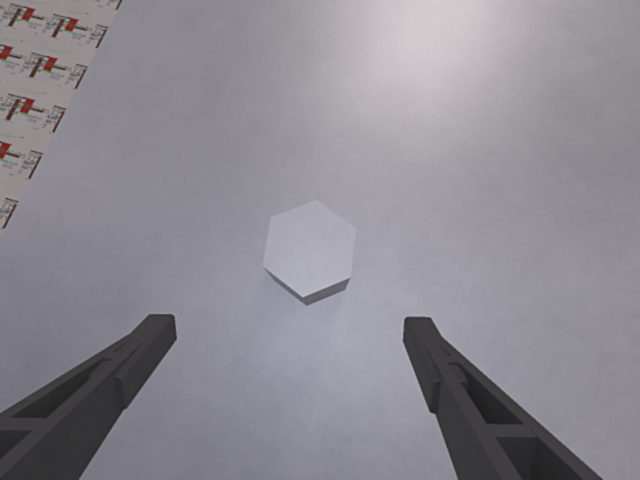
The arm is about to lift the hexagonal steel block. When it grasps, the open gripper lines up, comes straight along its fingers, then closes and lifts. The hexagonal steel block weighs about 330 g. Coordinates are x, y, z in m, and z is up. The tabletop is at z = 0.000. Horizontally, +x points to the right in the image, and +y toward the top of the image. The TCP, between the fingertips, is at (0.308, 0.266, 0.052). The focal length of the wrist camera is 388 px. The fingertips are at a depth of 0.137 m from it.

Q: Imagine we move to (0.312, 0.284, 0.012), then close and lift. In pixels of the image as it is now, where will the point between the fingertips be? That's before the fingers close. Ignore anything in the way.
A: (305, 293)

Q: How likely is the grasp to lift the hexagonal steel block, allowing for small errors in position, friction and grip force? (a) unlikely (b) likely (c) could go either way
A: c

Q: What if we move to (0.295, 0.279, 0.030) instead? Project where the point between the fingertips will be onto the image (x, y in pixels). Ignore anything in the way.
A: (263, 300)

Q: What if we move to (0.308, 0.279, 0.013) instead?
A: (296, 303)

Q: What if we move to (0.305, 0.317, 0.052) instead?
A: (283, 193)

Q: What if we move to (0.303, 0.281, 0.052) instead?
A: (276, 287)
